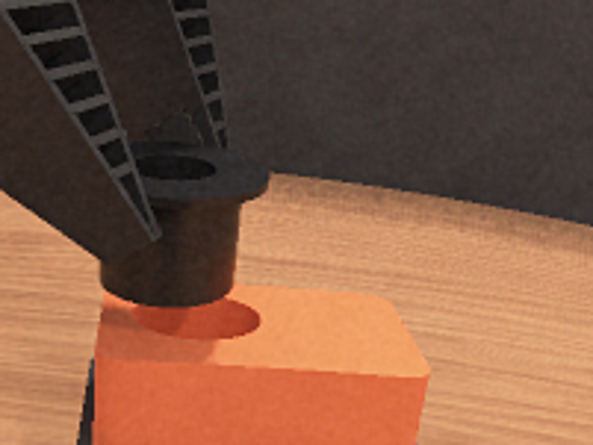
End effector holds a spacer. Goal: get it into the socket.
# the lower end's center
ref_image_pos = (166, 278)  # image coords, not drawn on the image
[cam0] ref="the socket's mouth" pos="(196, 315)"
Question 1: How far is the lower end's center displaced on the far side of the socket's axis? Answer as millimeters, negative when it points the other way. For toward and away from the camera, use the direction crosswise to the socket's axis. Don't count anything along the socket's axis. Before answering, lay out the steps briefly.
Lower end at (166, 278), socket at (196, 315)
Gap along the axis ≈ 11.8 mm
Pushed straight in, it lands at (163, 329)
Its miss has a component of 15.9 px towards the camera
Scale that way ≈ 1.61 px/mm
Offset = 15.9 / 1.61 = 9.9 mm
Answer: -9.9
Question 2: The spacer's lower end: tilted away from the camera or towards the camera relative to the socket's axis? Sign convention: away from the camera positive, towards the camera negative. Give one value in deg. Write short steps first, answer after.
If it were straight, the spacer would be seen about 71° from end-on
It's seen about 66° from end-on
Its upper end leans 71 - 66 = 5° towards the camera, so its lower end points away from the camera
Answer: 5
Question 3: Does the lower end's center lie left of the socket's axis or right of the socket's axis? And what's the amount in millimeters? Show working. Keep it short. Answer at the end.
Lower end at (166, 278), socket at (196, 315)
Gap along the axis ≈ 11.8 mm
Pushed straight in, it lands at (163, 329)
Its miss has a component of 32.0 px left
Scale that way ≈ 4.49 px/mm
Offset = 32.0 / 4.49 = 7.1 mm
Answer: 7.1 mm left
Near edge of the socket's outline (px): (195, 339)
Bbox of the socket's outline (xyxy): [131, 293, 261, 340]
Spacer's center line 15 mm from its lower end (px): (170, 213)
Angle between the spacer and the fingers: 37 deg
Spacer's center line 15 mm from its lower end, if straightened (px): (170, 211)
